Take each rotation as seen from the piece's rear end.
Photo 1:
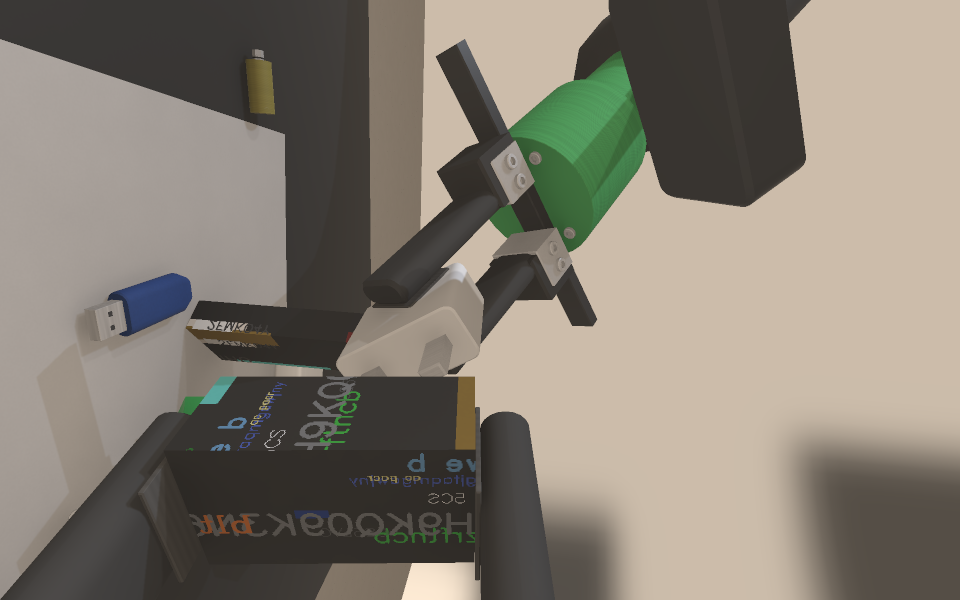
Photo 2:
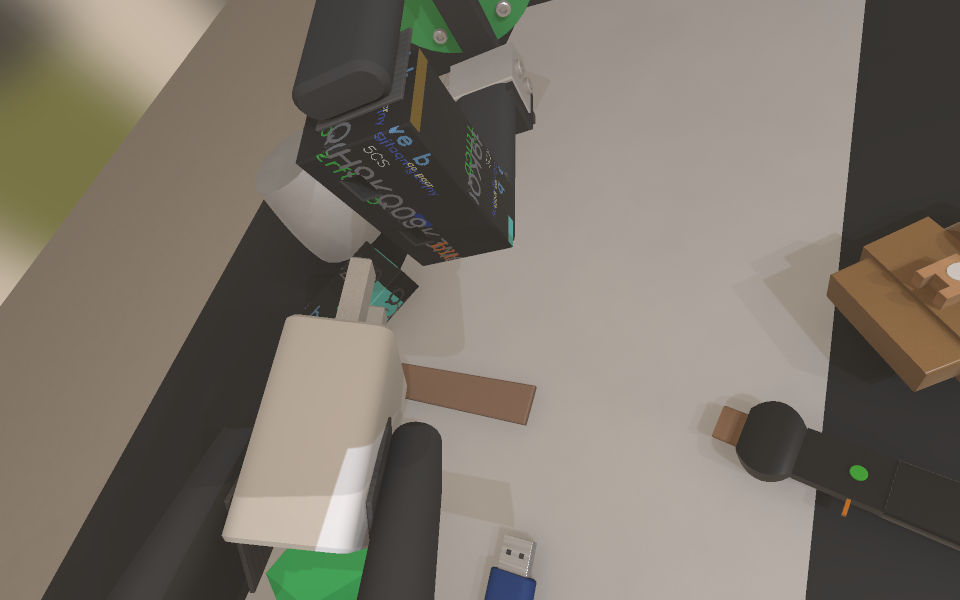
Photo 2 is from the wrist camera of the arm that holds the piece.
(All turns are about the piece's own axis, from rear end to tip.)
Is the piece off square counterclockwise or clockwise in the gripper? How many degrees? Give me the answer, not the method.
clockwise, 2 degrees
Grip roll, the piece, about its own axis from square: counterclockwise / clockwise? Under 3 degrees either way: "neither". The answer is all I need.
neither
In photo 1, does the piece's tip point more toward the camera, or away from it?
toward
